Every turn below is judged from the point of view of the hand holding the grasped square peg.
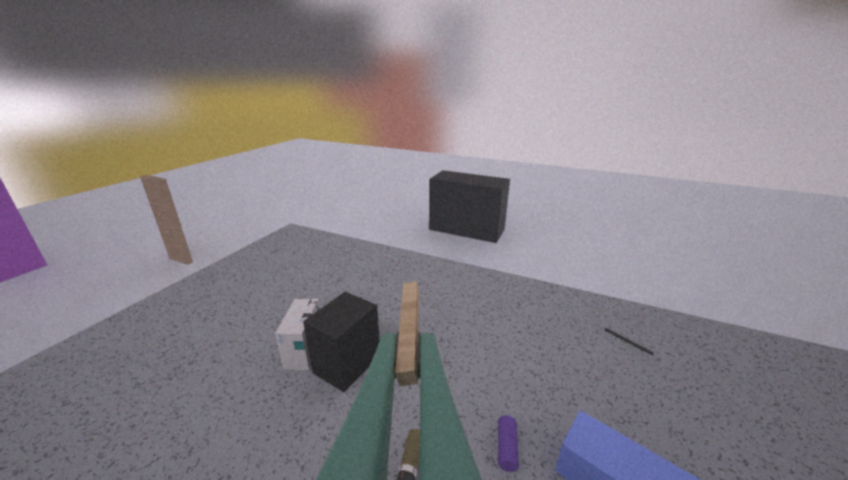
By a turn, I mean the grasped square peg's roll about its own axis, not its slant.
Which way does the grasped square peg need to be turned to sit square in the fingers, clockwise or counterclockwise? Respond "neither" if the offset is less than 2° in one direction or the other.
clockwise
